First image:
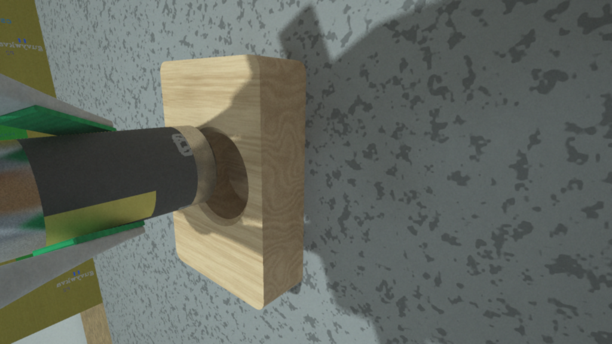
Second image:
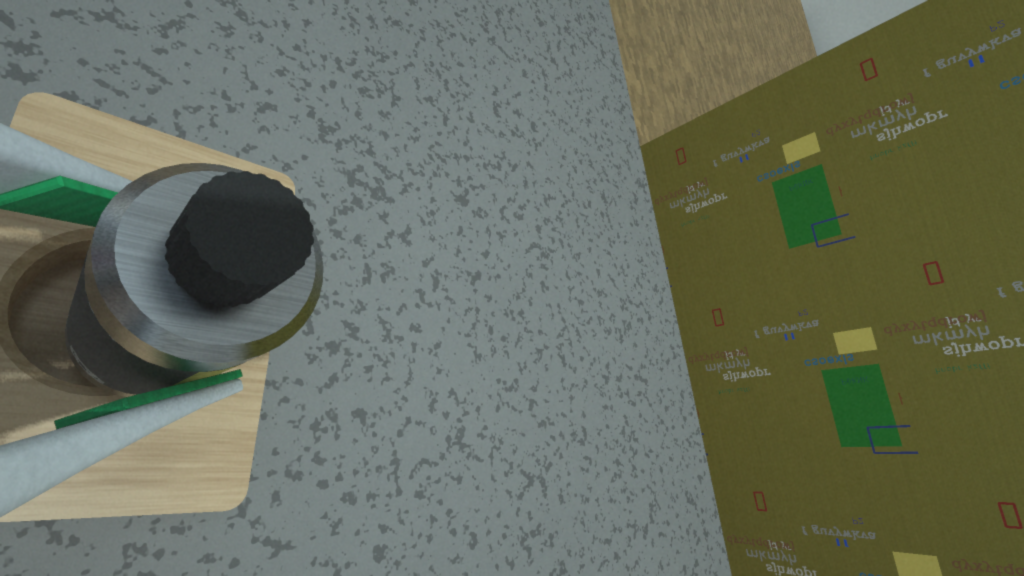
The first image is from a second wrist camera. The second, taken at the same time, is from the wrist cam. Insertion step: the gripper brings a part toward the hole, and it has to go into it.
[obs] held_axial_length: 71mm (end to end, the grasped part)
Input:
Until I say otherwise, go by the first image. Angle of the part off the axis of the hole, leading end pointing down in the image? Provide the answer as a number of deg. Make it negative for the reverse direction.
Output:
0
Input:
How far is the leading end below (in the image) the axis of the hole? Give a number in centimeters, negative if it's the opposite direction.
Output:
-0.60
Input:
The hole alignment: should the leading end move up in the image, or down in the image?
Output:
Down
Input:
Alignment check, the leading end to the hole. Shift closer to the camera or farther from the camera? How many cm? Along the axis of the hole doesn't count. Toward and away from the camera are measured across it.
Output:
Closer, 0.58 cm
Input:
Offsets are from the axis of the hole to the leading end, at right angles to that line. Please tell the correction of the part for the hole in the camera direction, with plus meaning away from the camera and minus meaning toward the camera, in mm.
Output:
-5.8 mm
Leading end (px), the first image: (197, 163)
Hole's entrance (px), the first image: (215, 177)
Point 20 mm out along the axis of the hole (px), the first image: (159, 190)
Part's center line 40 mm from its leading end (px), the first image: (61, 189)
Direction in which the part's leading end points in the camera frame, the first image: [0.63, -0.17, 0.76]
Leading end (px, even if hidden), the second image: (150, 332)
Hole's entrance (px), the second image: (112, 308)
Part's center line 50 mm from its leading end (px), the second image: (210, 271)
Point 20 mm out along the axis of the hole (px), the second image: (125, 286)
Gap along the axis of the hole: 0.20 cm
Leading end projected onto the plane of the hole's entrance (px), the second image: (148, 333)
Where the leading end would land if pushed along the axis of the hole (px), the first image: (202, 162)
